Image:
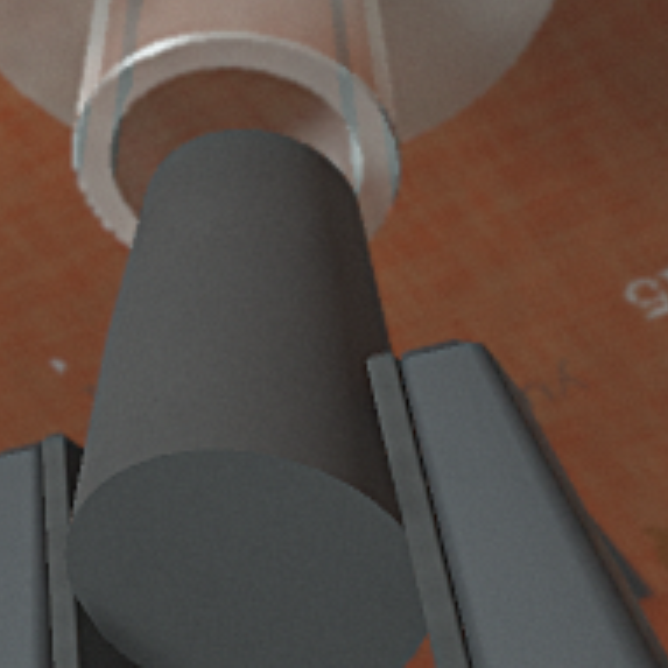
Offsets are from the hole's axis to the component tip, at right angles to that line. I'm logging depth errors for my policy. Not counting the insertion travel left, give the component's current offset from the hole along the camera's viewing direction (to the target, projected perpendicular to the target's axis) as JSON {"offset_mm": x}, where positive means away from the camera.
{"offset_mm": 2.4}
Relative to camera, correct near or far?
Near
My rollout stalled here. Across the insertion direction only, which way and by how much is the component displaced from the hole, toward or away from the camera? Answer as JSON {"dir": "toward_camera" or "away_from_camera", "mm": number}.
{"dir": "away_from_camera", "mm": 2.4}
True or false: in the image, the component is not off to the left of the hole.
True
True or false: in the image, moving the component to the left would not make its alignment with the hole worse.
True
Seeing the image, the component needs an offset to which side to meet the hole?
The left
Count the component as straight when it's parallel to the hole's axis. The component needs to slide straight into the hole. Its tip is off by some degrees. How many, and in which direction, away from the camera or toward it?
3.9 degrees, away from the camera.
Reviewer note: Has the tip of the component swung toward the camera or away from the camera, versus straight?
The tip has swung 3.9° away from the camera.
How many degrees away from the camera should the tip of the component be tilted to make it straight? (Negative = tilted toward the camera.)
-3.9°
